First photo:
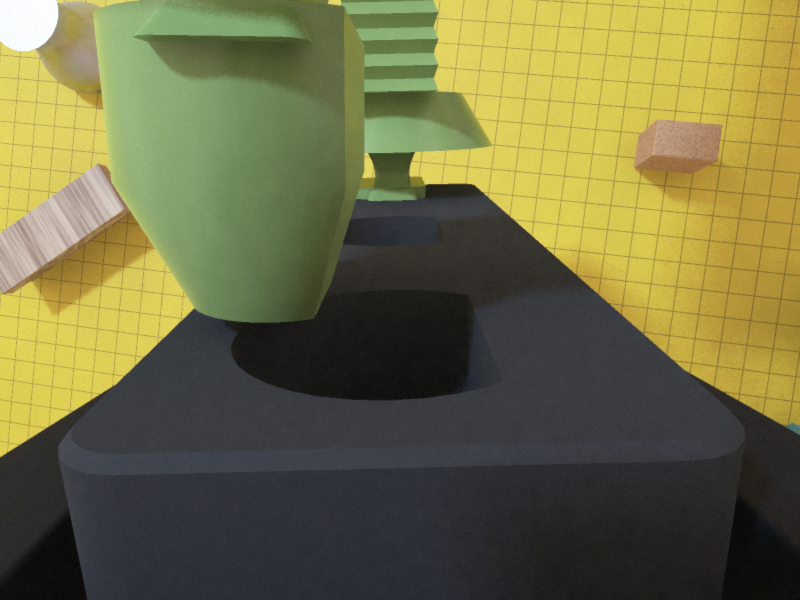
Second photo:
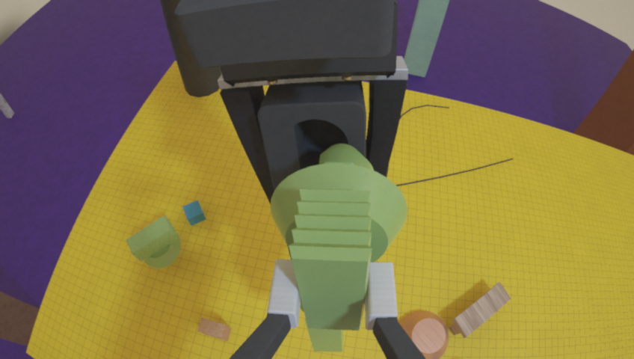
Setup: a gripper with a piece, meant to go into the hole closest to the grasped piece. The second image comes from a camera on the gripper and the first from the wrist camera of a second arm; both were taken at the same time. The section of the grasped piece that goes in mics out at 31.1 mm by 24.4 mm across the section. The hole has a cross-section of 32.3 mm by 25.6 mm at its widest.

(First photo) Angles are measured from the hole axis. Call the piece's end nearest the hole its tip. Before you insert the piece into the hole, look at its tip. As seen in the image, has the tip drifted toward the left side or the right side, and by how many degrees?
The left side, 2 degrees

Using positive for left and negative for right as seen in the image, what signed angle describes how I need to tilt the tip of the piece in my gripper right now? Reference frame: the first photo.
-2°

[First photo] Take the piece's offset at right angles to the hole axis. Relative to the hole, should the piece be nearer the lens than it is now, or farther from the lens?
Nearer

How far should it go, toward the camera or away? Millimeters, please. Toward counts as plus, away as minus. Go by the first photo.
+6.8 mm

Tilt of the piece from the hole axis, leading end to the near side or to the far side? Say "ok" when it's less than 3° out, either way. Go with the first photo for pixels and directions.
ok

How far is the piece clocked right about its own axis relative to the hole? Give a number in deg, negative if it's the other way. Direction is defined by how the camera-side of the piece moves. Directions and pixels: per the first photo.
-1

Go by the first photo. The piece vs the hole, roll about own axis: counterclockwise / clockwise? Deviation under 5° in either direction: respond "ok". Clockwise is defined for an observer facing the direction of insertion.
ok

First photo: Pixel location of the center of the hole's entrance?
(390, 331)

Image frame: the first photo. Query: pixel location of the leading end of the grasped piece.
(277, 297)

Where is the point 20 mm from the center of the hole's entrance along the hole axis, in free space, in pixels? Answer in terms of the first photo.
(385, 132)

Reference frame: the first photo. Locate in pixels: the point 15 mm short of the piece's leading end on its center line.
(271, 159)

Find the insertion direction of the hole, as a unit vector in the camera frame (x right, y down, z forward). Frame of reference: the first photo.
[0.02, 0.96, 0.29]

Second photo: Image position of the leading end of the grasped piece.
(341, 158)

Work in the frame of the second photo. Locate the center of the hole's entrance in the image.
(316, 147)

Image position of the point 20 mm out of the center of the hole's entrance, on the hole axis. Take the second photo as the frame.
(313, 173)

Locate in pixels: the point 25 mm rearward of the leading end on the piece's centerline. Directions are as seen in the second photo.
(339, 194)

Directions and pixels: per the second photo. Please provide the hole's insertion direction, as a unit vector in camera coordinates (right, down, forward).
[0.06, -0.67, 0.74]

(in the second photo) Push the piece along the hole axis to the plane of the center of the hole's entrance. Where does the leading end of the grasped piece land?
(341, 155)

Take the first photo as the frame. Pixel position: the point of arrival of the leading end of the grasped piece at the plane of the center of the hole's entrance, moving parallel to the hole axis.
(279, 318)

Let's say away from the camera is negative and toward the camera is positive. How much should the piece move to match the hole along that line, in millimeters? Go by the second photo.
+4.2 mm

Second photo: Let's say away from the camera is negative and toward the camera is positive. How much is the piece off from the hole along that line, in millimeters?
-4.2 mm
